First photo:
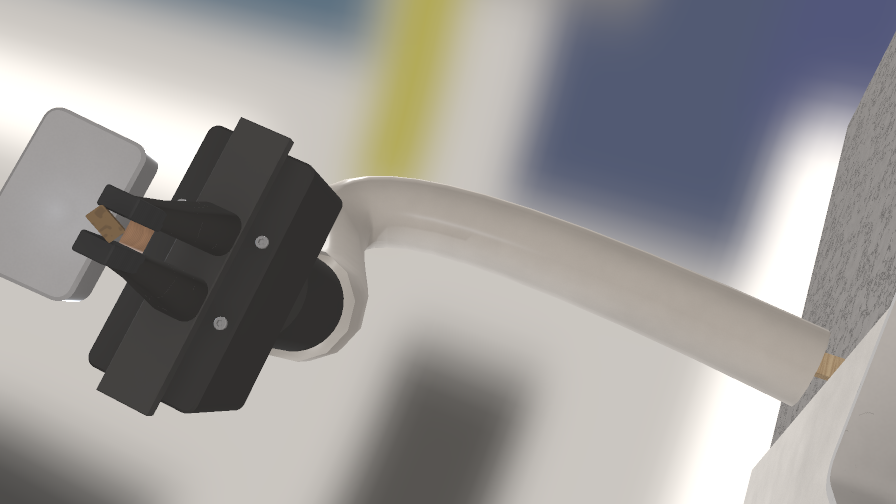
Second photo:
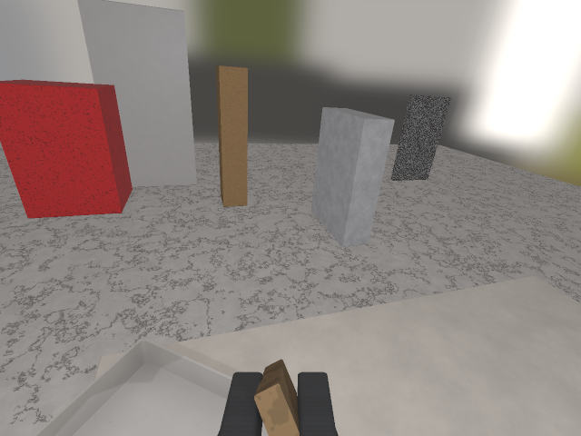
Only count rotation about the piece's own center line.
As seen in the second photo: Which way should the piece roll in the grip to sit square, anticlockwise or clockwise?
Clockwise

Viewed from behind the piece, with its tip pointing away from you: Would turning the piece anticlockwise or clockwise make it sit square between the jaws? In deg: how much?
25° clockwise

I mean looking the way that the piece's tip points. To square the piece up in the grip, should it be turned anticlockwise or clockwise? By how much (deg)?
25° clockwise
